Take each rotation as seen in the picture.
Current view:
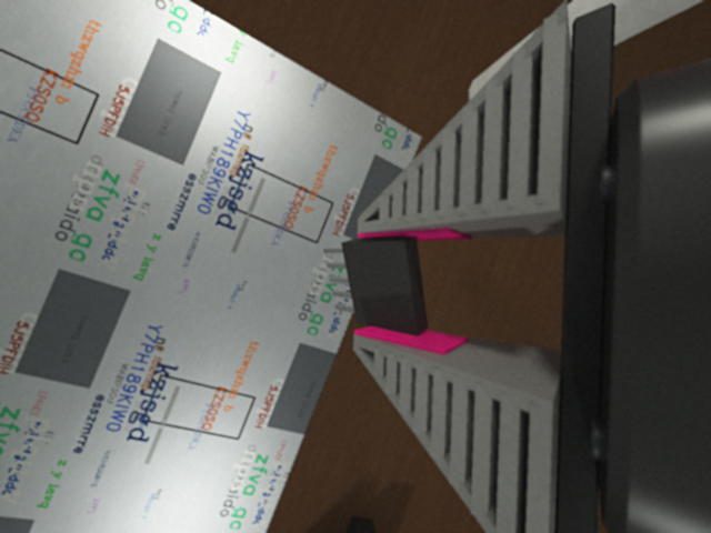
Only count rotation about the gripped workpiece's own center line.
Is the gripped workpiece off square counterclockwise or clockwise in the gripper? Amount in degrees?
counterclockwise, 18 deg
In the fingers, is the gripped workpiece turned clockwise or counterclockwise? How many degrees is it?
counterclockwise, 18 deg
